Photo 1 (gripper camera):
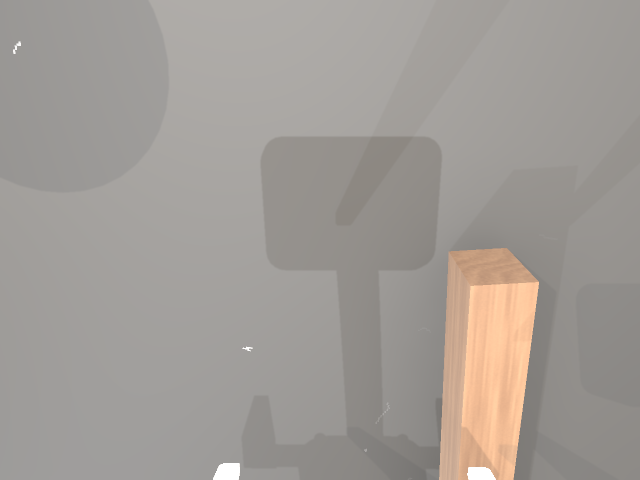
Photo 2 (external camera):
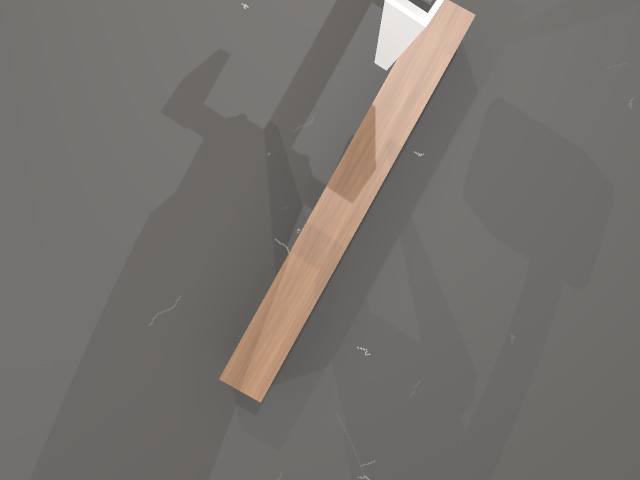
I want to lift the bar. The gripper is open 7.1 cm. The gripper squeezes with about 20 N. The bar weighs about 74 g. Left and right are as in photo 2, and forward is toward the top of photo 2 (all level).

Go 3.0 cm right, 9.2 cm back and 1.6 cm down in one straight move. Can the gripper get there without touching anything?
Yes
